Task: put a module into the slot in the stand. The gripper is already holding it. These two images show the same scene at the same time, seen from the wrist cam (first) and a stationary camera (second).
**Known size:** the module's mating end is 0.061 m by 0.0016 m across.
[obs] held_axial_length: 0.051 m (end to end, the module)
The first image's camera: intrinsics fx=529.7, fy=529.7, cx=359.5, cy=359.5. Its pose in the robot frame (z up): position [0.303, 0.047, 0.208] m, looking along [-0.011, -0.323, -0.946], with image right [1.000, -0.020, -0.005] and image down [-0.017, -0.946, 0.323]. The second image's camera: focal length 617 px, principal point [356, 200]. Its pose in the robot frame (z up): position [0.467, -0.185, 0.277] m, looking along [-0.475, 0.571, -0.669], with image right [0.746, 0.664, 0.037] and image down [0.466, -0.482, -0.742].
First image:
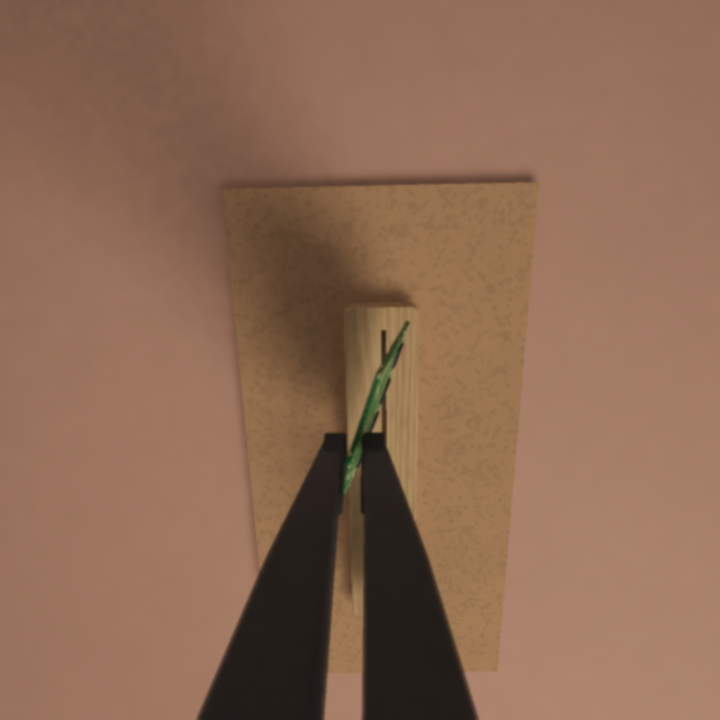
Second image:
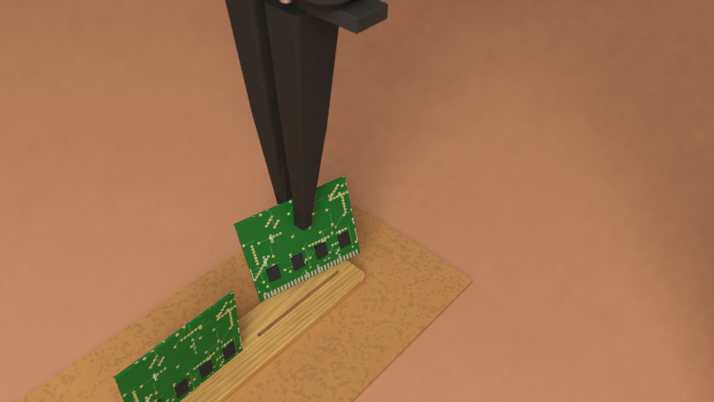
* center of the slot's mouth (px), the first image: [384, 403]
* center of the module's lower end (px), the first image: [382, 393]
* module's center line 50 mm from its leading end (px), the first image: [348, 462]
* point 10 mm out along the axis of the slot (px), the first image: [384, 413]
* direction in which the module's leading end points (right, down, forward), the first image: [0.24, -0.35, 0.91]
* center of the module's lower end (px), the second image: [311, 276]
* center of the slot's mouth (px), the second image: [300, 301]
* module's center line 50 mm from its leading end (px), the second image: [291, 200]
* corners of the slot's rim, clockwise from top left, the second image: [257, 334], [337, 269], [340, 271], [260, 336]
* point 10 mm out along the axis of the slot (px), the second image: [300, 289]
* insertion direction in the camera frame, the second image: [-0.04, 0.74, 0.67]
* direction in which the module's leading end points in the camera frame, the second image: [0.16, 0.82, 0.56]
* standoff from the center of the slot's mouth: 1.20 cm
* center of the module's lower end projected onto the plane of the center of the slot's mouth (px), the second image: [311, 290]
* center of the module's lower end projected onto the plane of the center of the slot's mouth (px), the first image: [381, 381]
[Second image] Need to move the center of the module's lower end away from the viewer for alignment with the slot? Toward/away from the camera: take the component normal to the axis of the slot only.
no
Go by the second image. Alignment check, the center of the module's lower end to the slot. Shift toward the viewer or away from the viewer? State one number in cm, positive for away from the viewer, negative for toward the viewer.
-0.71
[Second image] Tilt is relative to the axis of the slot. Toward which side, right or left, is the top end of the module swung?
left
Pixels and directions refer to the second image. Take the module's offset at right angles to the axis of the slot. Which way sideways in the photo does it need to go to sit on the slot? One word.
left
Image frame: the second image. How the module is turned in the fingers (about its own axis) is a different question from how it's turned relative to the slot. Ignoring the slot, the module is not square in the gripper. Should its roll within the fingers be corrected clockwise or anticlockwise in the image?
Anticlockwise
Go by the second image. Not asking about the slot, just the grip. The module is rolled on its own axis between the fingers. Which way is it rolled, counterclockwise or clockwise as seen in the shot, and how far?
Clockwise, 18°
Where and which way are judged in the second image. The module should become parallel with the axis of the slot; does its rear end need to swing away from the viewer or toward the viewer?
toward
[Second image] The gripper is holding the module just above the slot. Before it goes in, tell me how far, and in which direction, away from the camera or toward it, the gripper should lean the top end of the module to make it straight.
9 degrees, toward the camera
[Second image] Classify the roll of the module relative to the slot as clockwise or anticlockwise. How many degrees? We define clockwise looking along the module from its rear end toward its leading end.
clockwise, 18°
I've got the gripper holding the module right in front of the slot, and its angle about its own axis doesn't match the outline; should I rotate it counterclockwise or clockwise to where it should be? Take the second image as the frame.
Rotate it 18° counterclockwise.
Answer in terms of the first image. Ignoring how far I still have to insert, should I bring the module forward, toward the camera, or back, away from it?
I should bring it back.
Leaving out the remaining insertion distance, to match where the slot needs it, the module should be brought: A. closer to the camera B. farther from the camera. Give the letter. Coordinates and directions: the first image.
B
